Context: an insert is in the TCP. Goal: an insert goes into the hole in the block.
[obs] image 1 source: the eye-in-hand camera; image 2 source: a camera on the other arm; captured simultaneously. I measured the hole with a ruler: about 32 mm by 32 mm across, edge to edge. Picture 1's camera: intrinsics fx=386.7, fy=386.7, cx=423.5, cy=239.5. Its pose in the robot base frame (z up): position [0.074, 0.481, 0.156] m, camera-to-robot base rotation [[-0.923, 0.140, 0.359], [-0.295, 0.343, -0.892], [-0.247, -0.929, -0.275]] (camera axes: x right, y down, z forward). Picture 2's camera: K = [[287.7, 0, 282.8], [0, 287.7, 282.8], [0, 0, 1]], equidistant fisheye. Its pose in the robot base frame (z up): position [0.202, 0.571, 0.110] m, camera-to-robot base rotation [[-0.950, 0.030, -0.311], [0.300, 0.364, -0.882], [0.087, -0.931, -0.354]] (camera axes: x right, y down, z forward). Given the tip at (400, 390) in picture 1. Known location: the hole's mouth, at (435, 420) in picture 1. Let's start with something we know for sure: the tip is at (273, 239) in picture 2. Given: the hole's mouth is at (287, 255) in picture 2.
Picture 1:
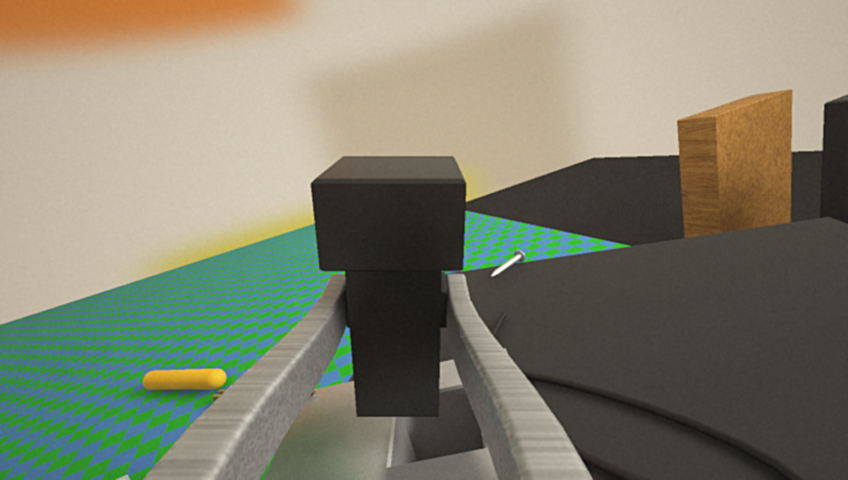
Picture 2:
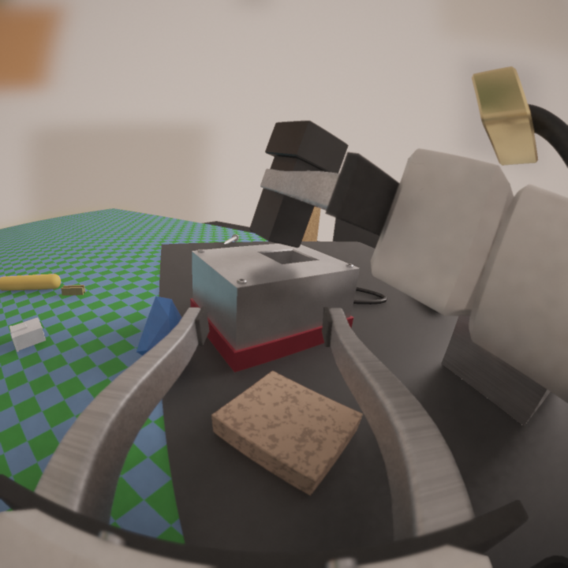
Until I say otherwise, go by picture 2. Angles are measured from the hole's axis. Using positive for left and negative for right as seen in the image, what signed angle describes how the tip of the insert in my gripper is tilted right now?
14°
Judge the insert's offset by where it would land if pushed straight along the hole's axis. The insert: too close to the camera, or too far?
Too close
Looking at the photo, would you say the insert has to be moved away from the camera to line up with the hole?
Yes
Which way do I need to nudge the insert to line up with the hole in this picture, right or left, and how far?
Right, 11.7 mm
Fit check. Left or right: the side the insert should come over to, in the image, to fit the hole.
Right
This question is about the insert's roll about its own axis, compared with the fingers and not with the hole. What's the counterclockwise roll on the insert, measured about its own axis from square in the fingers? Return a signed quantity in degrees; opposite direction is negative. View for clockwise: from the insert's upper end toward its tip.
0
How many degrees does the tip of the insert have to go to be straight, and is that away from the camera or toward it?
5°, away from the camera
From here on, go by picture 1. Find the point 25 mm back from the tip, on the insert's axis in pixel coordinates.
(398, 334)
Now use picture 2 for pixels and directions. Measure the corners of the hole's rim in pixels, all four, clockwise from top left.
(258, 251), (292, 249), (317, 259), (282, 263)
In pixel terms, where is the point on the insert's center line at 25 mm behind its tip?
(284, 207)
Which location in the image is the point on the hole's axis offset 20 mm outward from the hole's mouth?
(290, 229)
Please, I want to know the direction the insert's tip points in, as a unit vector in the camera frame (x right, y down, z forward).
[-0.33, 0.91, 0.26]
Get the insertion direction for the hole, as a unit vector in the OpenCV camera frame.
[-0.09, 0.93, 0.35]
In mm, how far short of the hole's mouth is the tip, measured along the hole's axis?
11.9 mm
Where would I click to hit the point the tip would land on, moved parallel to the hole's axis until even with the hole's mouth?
(272, 255)
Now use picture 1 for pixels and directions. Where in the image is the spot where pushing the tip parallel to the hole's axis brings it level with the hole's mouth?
(408, 415)
